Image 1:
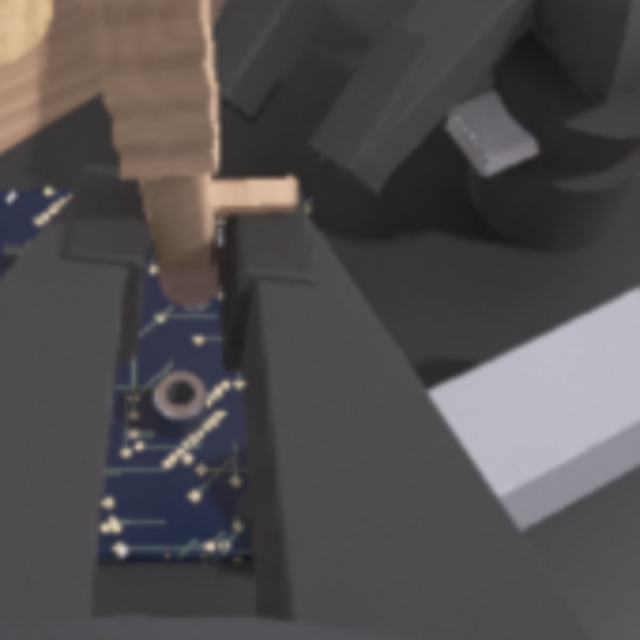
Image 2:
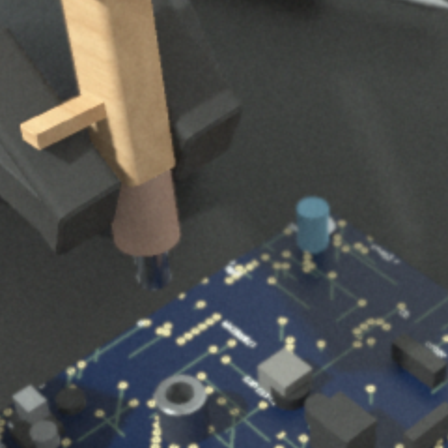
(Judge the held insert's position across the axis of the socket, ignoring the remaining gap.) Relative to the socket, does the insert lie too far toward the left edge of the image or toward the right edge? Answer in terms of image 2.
It lies too far toward the left edge.

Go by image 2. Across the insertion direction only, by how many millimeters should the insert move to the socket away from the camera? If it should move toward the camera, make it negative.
+3 mm

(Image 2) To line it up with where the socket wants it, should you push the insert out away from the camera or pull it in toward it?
Push out

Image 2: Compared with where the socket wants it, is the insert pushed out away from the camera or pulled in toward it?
Pulled in

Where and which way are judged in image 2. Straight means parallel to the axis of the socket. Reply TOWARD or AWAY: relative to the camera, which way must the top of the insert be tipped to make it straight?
TOWARD
